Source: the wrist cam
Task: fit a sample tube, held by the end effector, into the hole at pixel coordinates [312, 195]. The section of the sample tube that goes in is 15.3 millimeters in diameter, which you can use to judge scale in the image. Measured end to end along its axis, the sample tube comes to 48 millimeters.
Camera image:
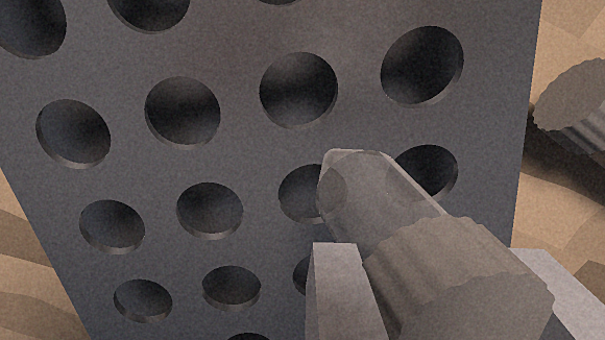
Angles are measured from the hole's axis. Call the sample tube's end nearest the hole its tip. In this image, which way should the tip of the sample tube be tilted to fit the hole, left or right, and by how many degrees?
Right, 10 degrees
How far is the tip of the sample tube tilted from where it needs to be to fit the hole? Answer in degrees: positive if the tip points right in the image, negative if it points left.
-10°
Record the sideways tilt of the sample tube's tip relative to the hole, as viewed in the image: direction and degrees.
Left, 10°
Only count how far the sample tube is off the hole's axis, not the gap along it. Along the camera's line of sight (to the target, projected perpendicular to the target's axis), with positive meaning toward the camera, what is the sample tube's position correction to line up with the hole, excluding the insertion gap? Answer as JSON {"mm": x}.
{"mm": -13}
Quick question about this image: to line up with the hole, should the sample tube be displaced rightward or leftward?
It should be displaced leftward.
